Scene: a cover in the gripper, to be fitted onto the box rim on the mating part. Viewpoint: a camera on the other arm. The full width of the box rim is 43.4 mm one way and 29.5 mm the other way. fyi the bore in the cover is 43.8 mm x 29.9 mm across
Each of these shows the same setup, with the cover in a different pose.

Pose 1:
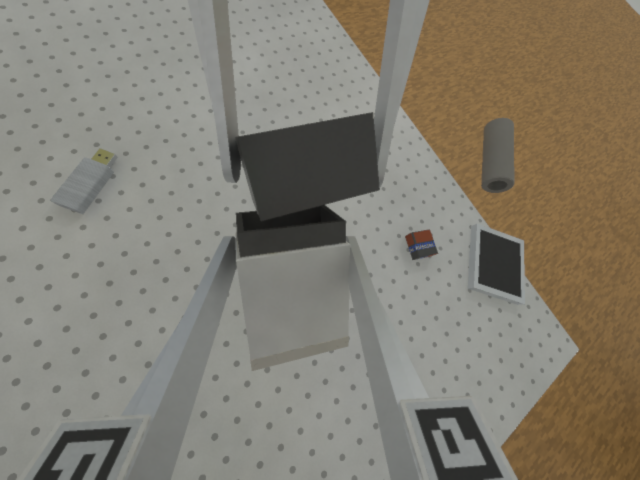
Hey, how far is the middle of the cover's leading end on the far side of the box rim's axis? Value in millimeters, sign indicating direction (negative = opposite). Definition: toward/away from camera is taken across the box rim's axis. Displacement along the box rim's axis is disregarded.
2.3

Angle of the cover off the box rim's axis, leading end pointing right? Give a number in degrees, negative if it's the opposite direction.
9

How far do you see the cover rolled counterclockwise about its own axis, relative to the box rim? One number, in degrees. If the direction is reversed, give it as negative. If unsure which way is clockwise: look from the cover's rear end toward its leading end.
1
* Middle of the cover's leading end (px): (311, 196)

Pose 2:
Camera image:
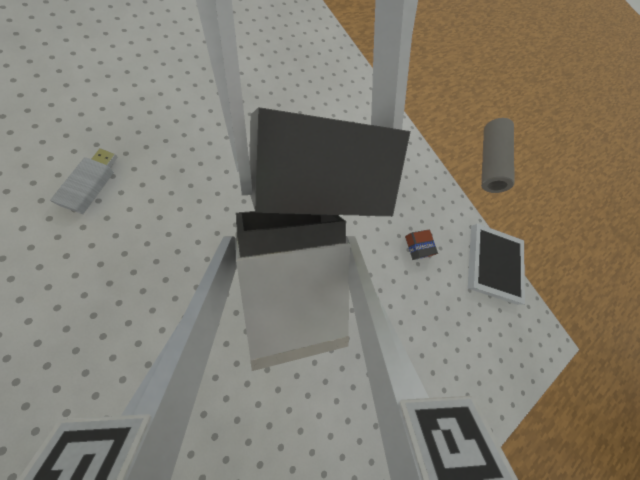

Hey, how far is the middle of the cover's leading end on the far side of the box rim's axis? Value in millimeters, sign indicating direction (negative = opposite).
-11.7

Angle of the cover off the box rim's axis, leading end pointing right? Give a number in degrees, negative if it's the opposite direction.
-8

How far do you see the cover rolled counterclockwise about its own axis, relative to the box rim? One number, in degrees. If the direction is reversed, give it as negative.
0
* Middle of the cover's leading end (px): (315, 202)

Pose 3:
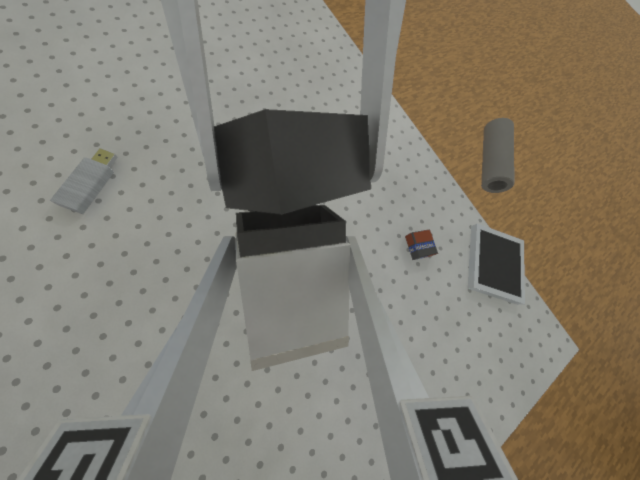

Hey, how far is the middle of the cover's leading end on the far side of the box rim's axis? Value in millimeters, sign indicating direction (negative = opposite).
-6.5

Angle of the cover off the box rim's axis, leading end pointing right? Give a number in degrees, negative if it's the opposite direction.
4

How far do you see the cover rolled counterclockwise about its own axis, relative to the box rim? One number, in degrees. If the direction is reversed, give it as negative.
29
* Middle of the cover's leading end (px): (301, 198)

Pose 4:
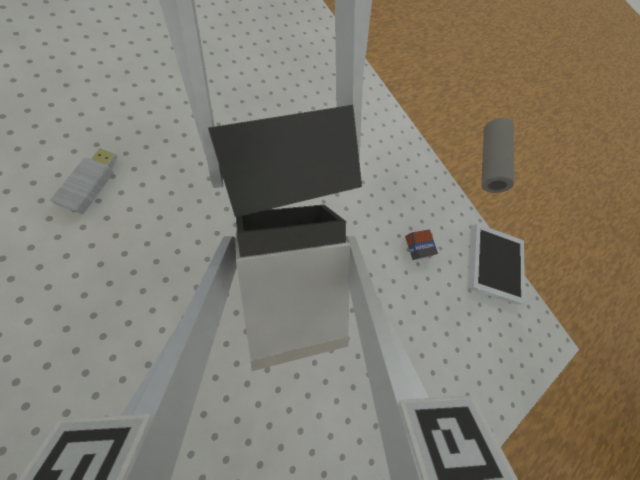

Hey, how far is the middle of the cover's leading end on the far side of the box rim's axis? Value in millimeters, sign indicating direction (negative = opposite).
-0.7

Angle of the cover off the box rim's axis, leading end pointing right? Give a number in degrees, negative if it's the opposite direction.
9

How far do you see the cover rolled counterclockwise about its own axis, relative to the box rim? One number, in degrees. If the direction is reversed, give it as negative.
0
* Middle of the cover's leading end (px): (292, 193)

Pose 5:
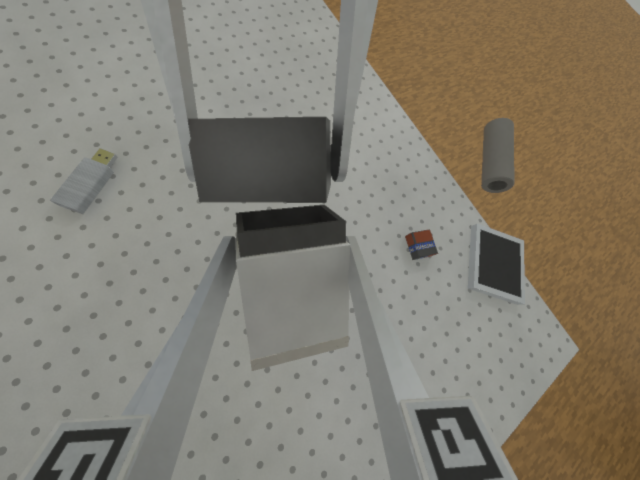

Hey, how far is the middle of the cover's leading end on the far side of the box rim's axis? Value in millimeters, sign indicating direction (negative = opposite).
3.7

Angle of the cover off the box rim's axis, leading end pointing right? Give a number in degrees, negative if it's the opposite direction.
0

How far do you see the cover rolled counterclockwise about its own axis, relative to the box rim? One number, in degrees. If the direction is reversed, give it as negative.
-22
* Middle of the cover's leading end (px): (273, 193)

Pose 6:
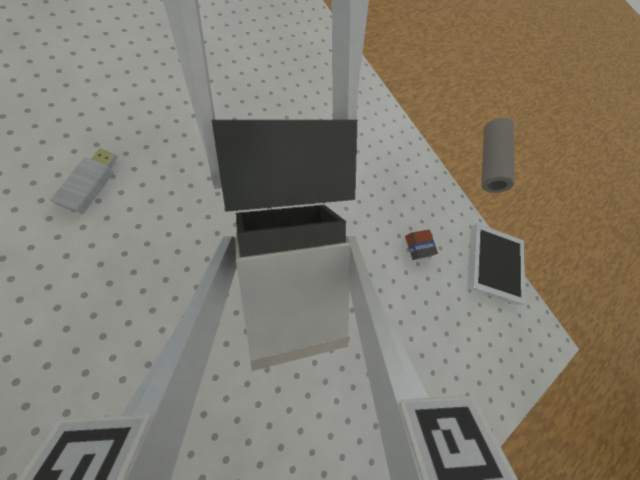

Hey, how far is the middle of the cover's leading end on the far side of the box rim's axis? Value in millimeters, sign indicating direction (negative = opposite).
0.0

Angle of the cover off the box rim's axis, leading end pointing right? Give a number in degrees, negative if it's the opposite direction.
0

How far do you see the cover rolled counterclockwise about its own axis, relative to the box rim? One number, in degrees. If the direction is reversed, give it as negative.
0
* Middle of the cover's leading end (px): (286, 196)
